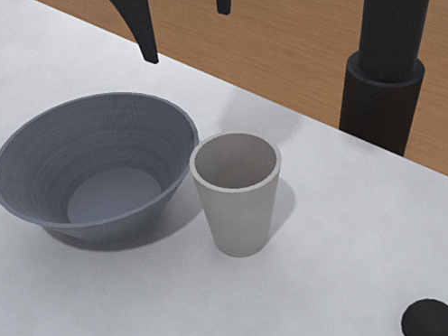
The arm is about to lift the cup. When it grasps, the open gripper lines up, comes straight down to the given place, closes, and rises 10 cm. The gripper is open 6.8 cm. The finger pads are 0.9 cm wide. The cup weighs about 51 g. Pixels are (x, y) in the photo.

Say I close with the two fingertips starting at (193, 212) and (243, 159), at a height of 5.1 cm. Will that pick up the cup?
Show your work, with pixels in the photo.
Way in: clear.
The fingers overlap it by 3.5 cm from their tips.
Width at the pads: 5.8 cm
Once gripped, the pads press on it about 20° from head-on.
Weight: about 51 g
Center of mass: (238, 201), 1.7 cm horizontally from the middle of where it's gripped
The pads can hold that.
Answer: Yes
